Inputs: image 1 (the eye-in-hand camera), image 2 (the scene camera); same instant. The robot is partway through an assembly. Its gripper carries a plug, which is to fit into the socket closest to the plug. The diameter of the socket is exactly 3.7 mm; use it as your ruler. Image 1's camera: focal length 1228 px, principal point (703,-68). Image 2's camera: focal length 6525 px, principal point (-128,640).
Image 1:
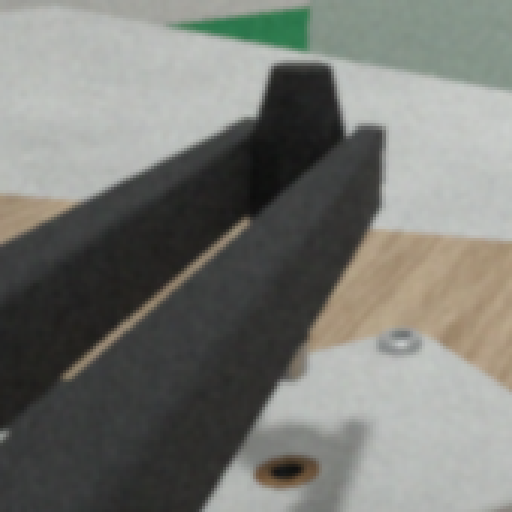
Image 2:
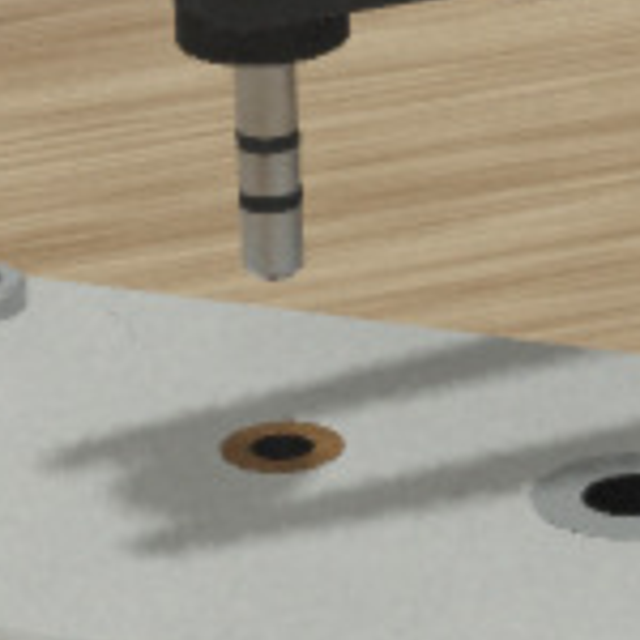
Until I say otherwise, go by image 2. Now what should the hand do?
It's lined up and straight, so slide it straight in.
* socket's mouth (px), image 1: (287,471)
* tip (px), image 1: (291,377)
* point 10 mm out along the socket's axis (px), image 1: (290,383)
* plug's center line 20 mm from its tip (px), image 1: (297,197)
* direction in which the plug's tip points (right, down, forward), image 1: [-0.06, 0.99, 0.08]
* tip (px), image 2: (274,272)
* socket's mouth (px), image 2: (282,447)
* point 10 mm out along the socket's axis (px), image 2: (274,283)
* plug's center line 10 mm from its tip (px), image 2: (266,103)
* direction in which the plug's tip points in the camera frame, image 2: [0.07, 0.90, 0.43]
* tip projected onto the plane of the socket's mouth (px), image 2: (282,447)
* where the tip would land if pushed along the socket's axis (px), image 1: (287,471)
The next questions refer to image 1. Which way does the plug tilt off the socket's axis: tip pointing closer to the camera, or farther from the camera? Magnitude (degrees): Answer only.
0°
